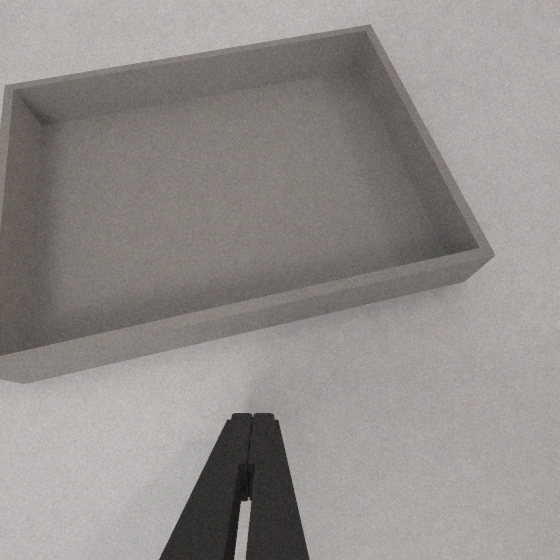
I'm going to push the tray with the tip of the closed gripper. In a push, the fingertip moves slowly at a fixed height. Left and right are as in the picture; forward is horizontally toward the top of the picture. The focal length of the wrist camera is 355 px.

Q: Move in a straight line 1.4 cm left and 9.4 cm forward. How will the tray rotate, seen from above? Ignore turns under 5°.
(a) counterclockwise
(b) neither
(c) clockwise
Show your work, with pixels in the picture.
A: The push goes from [253, 430] to [227, 191].
In the picture, it goes mostly up.
The center of mass is at [224, 186]. Projected to the push's height, it's at [223, 180].
The push's line passes through the center of mass.
Pushing up, through the center of mass, slides it with almost no turn.
Answer: b

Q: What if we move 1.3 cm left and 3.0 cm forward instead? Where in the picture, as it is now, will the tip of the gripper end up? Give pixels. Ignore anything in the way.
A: [220, 339]

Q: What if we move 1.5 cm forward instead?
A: [254, 381]

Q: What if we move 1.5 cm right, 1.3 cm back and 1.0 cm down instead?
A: [299, 473]
